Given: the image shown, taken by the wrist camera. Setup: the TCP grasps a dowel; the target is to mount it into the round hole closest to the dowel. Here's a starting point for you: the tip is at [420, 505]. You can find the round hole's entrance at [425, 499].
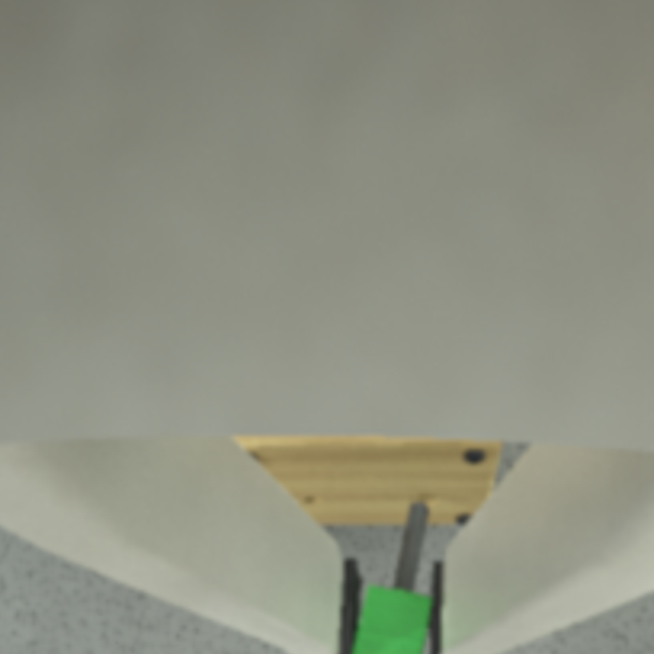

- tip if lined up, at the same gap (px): [425, 517]
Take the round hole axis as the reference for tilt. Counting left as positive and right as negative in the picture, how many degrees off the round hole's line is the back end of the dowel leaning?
10°
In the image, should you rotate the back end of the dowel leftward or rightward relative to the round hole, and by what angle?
Rightward, 10°
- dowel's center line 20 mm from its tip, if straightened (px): [420, 590]
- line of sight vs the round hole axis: 68°
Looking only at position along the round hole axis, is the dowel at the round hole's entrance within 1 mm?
no
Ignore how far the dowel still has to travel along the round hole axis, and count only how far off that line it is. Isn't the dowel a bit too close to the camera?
Yes
